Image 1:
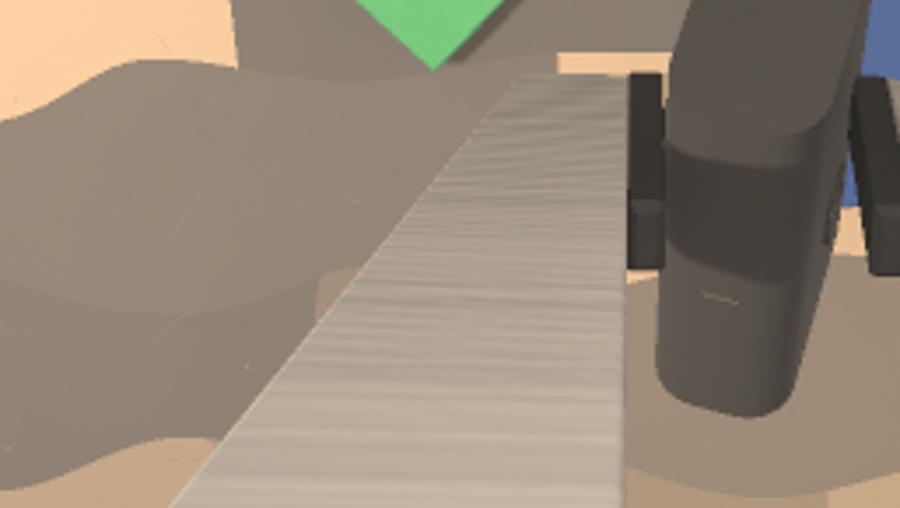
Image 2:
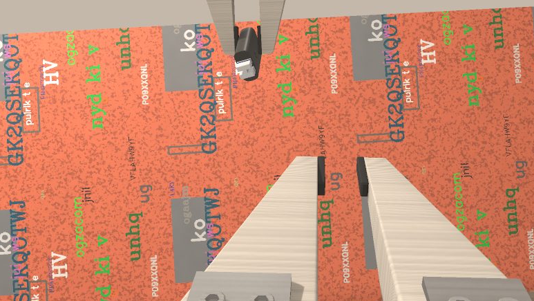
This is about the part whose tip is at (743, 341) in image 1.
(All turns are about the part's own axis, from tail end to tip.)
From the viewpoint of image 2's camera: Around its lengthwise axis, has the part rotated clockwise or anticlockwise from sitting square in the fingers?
anticlockwise

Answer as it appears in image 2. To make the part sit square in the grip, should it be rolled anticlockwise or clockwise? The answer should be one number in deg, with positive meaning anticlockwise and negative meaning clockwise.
-16

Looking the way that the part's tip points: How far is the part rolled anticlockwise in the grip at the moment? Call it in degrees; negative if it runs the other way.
-16

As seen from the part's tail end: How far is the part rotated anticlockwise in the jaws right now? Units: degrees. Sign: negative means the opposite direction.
-16
